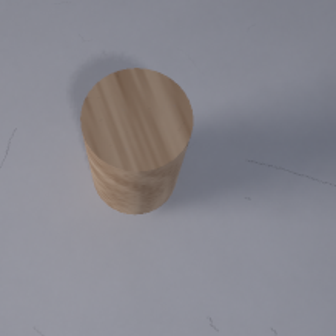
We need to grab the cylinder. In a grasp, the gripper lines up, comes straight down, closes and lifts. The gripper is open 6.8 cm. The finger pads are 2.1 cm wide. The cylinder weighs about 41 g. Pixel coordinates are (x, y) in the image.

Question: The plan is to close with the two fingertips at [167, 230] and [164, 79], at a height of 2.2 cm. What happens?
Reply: It's held firmly, and lifts cleanly.
